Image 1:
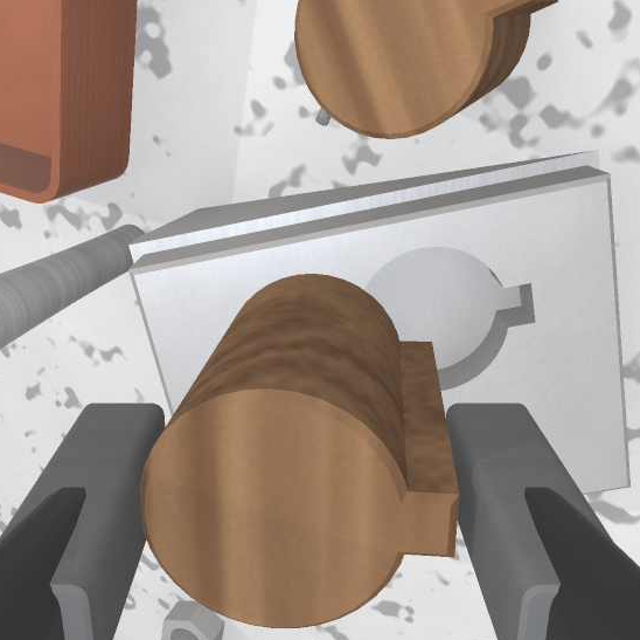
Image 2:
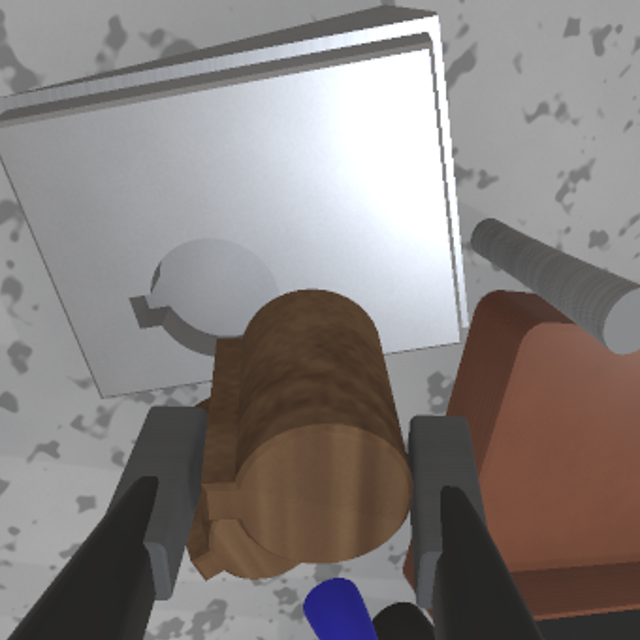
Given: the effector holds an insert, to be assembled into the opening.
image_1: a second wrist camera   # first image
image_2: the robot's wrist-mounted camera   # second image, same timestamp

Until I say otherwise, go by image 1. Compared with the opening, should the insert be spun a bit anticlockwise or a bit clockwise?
anticlockwise
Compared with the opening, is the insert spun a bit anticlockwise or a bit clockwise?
clockwise
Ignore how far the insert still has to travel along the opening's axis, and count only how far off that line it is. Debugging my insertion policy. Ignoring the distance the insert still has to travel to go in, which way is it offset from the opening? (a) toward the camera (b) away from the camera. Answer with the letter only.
a
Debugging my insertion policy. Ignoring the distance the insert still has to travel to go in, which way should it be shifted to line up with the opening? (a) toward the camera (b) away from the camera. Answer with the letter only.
b
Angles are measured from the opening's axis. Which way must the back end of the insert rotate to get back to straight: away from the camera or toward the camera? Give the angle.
Away from the camera, 2°
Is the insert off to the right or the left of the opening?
It's off to the left.
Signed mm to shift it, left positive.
-24.3 mm
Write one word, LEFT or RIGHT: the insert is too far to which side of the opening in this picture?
LEFT
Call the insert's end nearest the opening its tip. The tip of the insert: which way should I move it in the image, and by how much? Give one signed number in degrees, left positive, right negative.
4°
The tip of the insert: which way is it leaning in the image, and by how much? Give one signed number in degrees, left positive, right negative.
-4°
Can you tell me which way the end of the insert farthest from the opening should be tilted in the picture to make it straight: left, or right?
Right
